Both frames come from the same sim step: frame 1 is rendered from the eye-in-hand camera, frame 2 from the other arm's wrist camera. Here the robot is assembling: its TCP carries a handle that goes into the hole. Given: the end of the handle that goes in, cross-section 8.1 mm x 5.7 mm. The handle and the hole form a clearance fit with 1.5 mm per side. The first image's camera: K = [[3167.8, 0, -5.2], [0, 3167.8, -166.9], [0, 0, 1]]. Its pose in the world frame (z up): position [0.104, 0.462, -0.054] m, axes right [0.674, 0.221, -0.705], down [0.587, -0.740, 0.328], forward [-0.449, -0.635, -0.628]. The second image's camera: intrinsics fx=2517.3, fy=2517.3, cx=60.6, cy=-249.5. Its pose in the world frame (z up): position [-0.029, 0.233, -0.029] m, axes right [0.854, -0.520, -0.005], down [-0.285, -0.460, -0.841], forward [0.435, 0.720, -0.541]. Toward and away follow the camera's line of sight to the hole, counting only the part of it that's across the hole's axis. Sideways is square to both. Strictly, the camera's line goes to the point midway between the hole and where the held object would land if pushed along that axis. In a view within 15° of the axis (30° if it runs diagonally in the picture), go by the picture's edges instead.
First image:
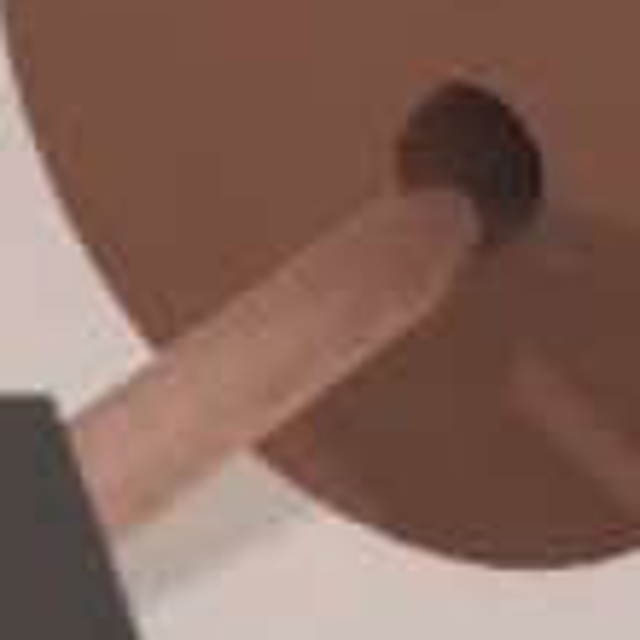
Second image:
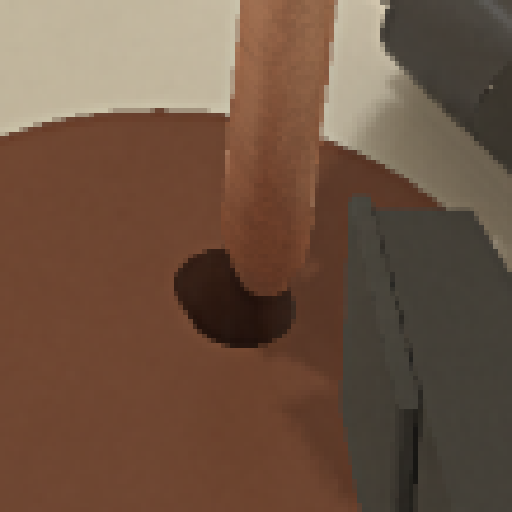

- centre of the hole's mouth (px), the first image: (468, 169)
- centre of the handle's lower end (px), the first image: (448, 223)
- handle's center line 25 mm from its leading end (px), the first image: (135, 451)
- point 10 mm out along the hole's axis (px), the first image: (349, 246)
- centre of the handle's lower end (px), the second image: (260, 274)
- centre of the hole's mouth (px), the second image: (234, 296)
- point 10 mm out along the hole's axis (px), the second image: (239, 201)
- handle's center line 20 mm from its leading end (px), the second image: (280, 75)
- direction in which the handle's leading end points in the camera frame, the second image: [-0.03, 0.84, 0.54]
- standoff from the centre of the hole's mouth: 2.8 mm
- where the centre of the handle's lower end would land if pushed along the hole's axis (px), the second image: (258, 300)
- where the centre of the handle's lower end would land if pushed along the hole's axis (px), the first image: (480, 202)
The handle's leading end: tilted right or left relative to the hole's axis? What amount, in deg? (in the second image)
left, 2 degrees
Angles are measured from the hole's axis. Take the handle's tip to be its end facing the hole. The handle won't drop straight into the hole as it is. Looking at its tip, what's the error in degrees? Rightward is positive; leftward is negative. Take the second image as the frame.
-2°
